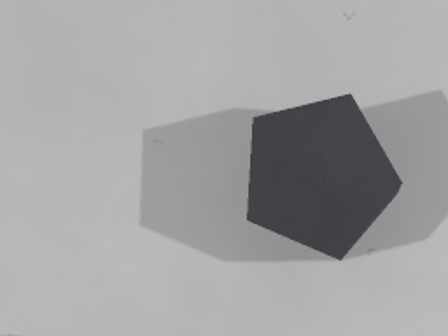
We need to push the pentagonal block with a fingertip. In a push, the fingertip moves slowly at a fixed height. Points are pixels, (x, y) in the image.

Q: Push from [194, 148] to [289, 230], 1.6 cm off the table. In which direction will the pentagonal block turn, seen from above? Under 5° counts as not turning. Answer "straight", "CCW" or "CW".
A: CCW
